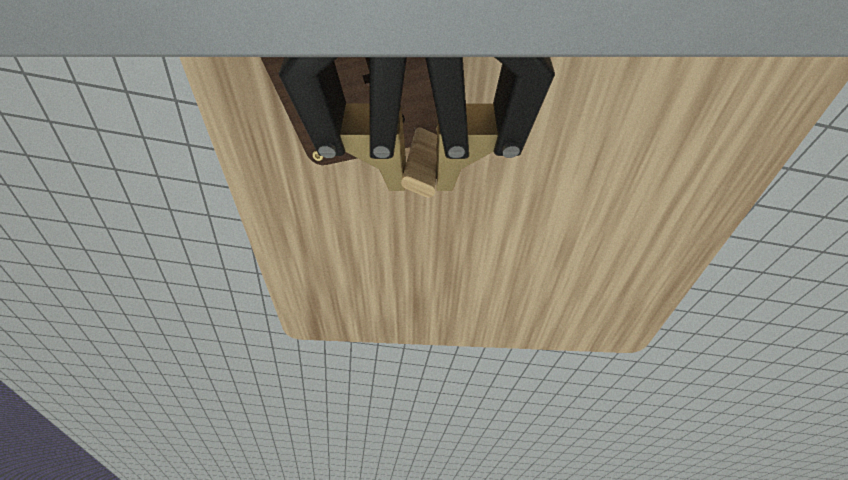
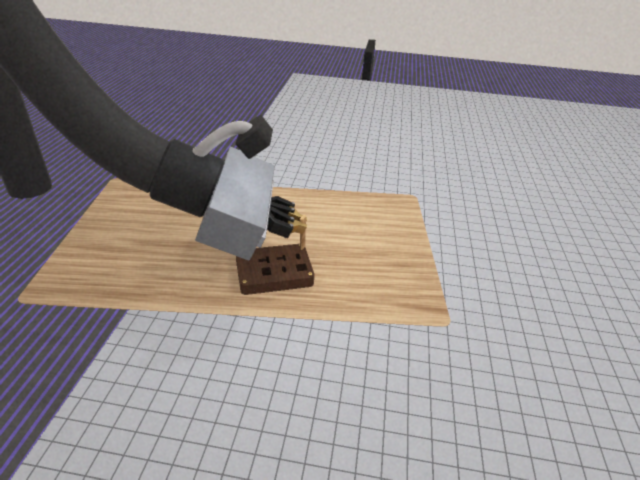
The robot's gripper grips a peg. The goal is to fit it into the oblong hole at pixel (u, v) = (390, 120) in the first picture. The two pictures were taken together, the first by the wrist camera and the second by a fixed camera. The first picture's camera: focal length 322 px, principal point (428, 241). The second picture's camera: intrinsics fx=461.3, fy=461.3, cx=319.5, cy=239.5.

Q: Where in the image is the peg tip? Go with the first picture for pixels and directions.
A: (427, 135)
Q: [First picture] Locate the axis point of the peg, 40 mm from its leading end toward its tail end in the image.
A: (420, 176)
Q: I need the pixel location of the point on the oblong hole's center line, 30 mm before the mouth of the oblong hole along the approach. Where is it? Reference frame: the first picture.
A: (380, 147)
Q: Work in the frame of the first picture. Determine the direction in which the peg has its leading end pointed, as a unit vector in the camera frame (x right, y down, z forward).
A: [0.05, -0.60, 0.80]
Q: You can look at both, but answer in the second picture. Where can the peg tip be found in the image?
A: (302, 247)
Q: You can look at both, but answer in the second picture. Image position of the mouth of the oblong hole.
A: (298, 256)
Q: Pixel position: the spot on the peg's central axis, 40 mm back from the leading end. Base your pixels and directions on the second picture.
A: (303, 222)
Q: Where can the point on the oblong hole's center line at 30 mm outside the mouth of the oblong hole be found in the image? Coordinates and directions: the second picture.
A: (298, 237)
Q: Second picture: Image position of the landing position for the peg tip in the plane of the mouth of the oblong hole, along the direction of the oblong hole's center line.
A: (302, 248)
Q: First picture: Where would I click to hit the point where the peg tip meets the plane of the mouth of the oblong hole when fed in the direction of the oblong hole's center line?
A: (427, 133)
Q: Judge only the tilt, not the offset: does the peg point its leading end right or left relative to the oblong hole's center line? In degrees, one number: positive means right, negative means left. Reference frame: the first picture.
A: 2
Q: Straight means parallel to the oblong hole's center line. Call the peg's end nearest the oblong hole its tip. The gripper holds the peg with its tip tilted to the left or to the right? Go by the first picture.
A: The tip is tilted to the right.
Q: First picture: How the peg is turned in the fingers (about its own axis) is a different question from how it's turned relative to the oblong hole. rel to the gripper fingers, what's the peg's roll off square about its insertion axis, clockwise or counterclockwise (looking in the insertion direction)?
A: clockwise
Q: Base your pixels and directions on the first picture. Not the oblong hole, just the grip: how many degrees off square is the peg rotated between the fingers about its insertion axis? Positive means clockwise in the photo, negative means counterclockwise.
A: 24°
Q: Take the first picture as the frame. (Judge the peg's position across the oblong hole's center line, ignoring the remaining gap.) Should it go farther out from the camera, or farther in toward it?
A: Farther in toward the camera, 1.4 mm.
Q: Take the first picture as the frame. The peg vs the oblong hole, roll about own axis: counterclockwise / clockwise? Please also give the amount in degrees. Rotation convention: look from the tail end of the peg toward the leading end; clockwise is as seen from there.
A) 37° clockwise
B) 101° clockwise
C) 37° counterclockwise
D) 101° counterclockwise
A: A
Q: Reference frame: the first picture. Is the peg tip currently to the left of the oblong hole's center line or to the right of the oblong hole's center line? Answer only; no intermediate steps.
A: right
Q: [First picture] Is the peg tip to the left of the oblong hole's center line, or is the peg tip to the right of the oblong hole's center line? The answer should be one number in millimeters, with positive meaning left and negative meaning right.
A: -16.7
